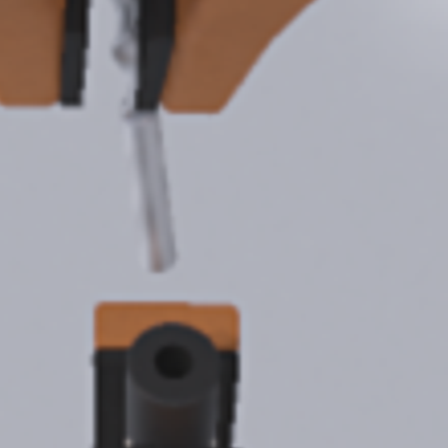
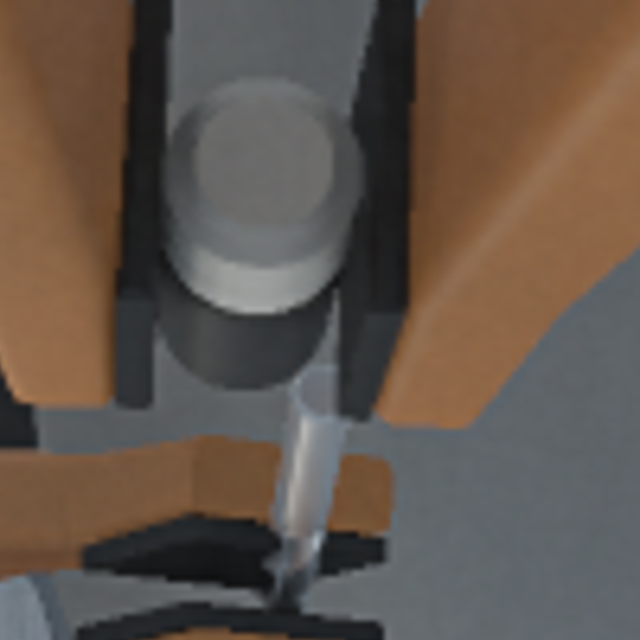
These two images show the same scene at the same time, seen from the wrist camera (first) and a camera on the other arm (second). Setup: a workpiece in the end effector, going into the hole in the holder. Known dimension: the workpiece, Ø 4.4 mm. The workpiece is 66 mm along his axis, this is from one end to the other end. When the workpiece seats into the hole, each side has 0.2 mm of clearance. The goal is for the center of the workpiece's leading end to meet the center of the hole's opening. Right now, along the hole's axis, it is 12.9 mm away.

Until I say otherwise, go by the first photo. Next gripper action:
Tilt the workpiece's back end 5° right, pivoting on its leading end. Move the workpiece 2.2 mm right and 6.2 mm to the near side. Then slide it straight in.

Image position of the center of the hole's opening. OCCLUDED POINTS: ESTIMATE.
(173, 361)

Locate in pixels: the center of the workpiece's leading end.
(158, 259)

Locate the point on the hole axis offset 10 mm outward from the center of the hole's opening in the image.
(175, 319)

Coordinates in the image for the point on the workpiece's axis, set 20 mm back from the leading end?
(145, 159)

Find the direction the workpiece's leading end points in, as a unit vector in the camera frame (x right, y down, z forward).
[0.15, 0.63, 0.77]

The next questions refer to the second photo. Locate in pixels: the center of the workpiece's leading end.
(323, 391)

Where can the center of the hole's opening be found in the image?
(242, 309)

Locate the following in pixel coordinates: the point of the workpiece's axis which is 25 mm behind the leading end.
(303, 496)

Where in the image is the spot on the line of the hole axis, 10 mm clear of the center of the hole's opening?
(237, 348)

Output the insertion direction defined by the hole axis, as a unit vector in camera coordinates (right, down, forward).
[-0.03, -0.29, -0.96]

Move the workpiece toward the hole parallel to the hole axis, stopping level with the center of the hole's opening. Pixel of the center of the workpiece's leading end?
(336, 343)

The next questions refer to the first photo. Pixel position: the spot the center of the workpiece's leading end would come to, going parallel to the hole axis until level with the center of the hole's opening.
(156, 316)
